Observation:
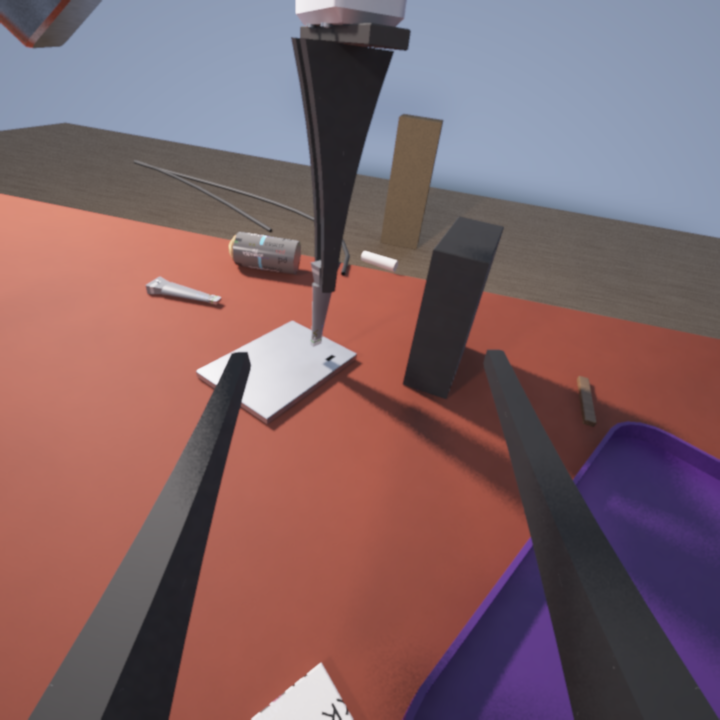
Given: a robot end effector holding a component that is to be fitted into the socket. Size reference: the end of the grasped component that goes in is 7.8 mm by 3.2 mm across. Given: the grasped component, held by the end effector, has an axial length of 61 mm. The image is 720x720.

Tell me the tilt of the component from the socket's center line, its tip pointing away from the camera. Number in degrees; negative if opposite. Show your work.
If it were straight, the component would be seen about 55° from end-on
It's seen about 56° from end-on
Its upper end leans 56 - 55 = 1° further from the camera, so its tip points nearer to the camera
Answer: -1
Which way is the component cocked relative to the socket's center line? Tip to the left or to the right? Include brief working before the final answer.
Tip at (315, 344)
30 mm back along its center line: (320, 307)
If it were straight, that would be at (318, 307)
The difference has a component of 2.5 px to the right
At about 1.52 px/mm, that's 2.5 / 1.52 = 1.6 mm
Its upper end leans asin(1.6 / 30) = 3° that way, so its tip points to the left
Answer: Left
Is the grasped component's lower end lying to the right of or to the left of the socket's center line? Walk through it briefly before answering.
Tip at (315, 344), socket at (330, 357)
Gap along the axis ≈ 9.6 mm
Pushed straight in, it lands at (315, 355)
Its miss has a component of 15.3 px to the left
Scale that way ≈ 1.4 px/mm
Offset = 15.3 / 1.4 = 10.9 mm
Answer: Left
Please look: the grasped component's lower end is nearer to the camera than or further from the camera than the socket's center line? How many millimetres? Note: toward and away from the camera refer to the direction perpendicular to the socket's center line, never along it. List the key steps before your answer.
Tip at (315, 344), socket at (330, 357)
Gap along the axis ≈ 9.6 mm
Pushed straight in, it lands at (315, 355)
Its miss has a component of 1.4 px further from the camera
Scale that way ≈ 0.82 px/mm
Offset = 1.4 / 0.82 = 1.7 mm
Answer: Further, 1.7 mm
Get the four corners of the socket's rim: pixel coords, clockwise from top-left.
(324, 359), (331, 354), (336, 356), (328, 361)
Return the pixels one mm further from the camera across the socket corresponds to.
0.8
